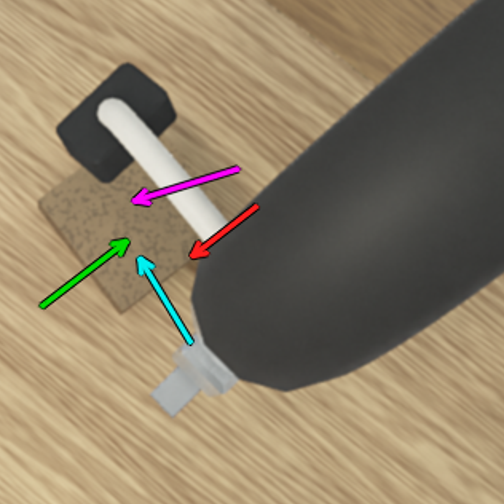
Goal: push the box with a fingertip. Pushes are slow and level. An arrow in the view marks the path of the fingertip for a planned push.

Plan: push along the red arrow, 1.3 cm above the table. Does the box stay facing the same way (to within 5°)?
No
